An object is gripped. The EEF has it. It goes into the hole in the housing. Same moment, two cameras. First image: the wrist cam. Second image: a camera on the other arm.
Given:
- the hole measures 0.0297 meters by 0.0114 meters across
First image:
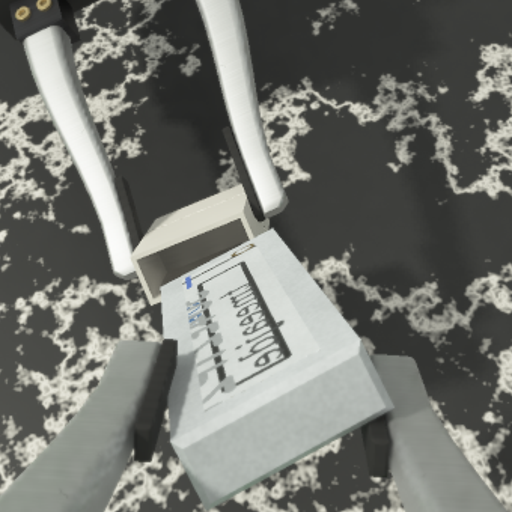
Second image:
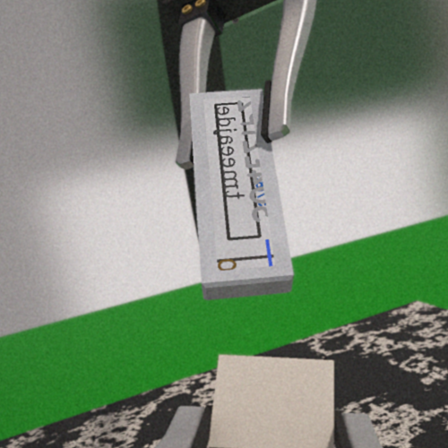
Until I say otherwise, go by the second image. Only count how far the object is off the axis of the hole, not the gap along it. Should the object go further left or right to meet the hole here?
right

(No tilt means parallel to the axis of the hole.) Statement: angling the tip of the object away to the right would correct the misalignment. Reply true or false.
false

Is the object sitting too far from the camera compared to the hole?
Yes

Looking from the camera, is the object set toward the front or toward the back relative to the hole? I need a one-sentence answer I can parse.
It is set toward the back.

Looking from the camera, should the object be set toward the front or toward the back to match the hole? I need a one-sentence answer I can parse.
It should be set toward the front.
